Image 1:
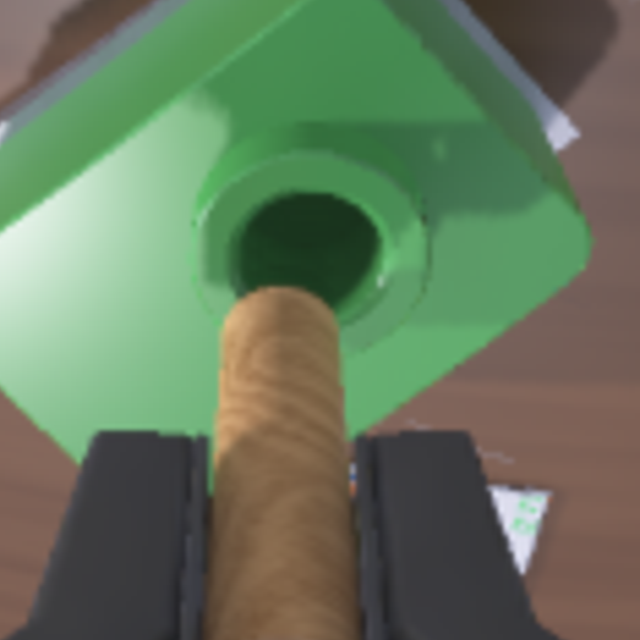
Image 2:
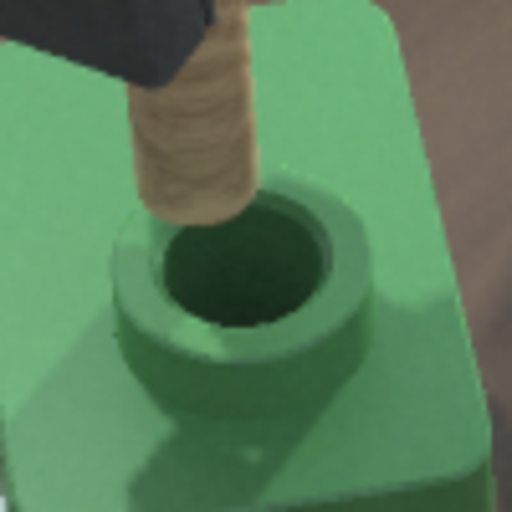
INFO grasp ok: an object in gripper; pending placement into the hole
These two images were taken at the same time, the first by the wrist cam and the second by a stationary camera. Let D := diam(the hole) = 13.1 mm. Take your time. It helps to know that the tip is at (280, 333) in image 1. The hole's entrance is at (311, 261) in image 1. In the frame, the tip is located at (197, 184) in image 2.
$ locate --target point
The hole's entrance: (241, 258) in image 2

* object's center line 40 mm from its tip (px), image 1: (282, 611)
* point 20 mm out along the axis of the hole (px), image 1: (317, 370)
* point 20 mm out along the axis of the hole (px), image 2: (230, 93)
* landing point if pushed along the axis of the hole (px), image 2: (199, 211)
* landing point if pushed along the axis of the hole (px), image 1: (280, 315)
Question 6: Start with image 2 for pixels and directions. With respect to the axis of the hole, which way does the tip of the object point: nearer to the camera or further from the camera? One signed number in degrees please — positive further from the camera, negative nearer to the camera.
-0.7
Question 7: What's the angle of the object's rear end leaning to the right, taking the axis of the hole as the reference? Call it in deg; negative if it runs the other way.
-0.4
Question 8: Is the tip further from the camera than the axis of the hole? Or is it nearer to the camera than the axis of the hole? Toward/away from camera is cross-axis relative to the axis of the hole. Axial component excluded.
further
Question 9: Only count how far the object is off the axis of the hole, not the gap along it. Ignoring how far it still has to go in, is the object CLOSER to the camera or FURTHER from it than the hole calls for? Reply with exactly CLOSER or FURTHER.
FURTHER
